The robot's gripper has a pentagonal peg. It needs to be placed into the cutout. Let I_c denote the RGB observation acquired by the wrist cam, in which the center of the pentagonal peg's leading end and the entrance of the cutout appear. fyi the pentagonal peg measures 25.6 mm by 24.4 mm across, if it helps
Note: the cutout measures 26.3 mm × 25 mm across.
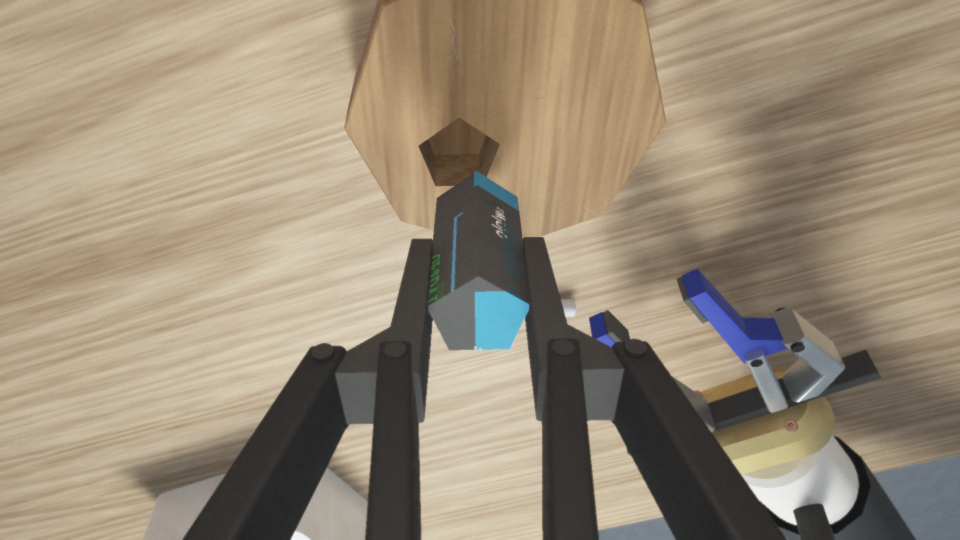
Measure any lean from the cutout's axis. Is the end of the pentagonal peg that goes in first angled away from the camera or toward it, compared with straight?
away

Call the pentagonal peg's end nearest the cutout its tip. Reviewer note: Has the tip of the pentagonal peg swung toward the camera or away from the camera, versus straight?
The tip has swung 4° away from the camera.

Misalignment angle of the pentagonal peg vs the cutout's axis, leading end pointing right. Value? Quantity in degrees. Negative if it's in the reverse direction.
3

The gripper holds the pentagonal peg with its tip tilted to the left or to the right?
The tip is tilted to the right.

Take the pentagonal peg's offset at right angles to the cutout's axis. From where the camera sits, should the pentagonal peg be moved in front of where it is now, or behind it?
in front

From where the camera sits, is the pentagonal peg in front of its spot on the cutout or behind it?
behind

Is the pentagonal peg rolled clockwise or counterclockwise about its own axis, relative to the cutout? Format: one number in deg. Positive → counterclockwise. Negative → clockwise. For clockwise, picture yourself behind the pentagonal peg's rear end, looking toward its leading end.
1

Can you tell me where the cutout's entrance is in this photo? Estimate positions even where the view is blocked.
x=459, y=156

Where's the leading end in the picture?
x=477, y=208

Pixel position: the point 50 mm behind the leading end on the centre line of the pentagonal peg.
x=478, y=311

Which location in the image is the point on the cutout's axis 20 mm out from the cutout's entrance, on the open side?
x=462, y=190

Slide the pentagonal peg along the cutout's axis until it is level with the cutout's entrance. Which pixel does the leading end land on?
x=474, y=185

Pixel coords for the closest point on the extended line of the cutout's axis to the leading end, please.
x=461, y=179

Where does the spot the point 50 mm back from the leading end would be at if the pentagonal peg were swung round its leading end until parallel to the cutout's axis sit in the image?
x=491, y=321
